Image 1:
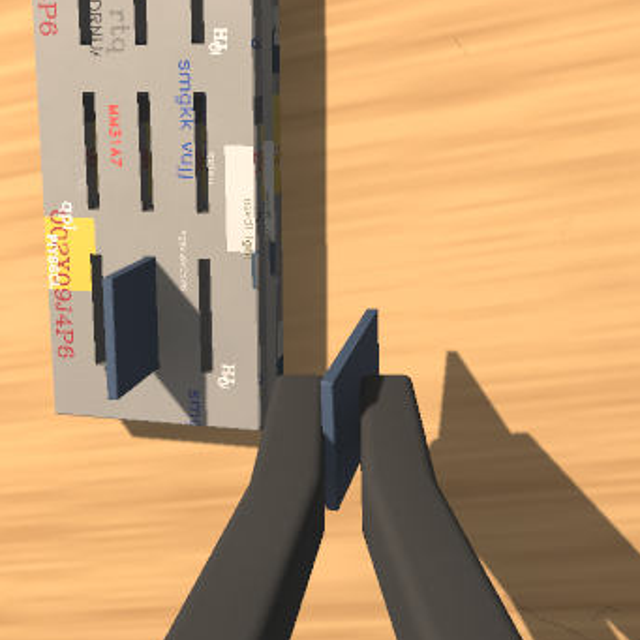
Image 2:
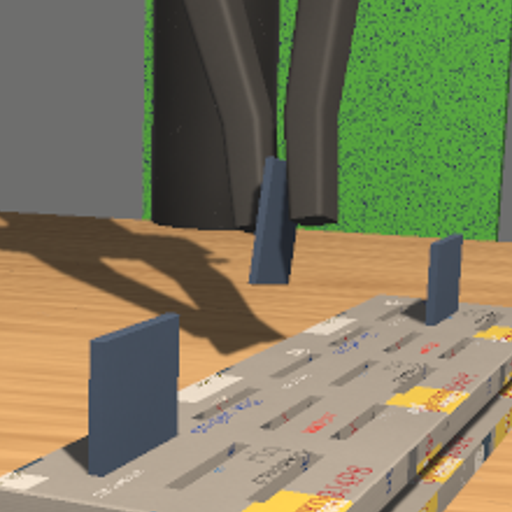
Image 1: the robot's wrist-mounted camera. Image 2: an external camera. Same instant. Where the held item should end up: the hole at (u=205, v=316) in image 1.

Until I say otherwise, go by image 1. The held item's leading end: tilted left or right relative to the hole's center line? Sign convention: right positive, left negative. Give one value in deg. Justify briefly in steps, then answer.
Leading end at (374, 364)
30 mm back along its center line: (332, 442)
If it were straight, that would be at (343, 421)
The difference has a component of 11.2 px left
At about 5.87 px/mm, that's 11.2 / 5.87 = 1.9 mm
Its tail end leans asin(1.9 / 30) = 4° that way, so its leading end points right
=> 4
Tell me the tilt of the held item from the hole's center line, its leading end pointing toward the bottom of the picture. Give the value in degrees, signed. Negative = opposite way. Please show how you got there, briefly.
Leading end at (374, 364)
30 mm back along its center line: (332, 442)
If it were straight, that would be at (343, 421)
The difference has a component of 22.1 px toward the bottom of the picture
At about 5.67 px/mm, that's 22.1 / 5.67 = 3.9 mm
Its tail end leans asin(3.9 / 30) = 7° that way, so its leading end points toward the top of the picture
=> -7
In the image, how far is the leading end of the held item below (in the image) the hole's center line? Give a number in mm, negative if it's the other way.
7.0
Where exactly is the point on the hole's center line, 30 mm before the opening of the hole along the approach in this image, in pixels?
(145, 361)
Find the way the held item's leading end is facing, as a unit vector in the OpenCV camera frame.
[0.27, -0.28, 0.92]
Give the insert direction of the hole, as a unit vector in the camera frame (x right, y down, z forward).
[0.21, -0.16, 0.97]
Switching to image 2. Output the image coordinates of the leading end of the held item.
(269, 284)
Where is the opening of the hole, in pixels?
(394, 312)
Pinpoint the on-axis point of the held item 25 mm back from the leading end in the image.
(282, 188)
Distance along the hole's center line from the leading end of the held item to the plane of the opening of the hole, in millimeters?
2.6 mm
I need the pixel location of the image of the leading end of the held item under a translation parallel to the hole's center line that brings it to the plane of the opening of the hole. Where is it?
(268, 294)
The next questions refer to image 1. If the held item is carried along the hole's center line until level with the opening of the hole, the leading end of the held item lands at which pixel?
(376, 360)
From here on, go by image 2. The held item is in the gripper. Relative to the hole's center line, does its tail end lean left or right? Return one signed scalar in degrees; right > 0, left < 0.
6
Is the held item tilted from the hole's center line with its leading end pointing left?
Yes
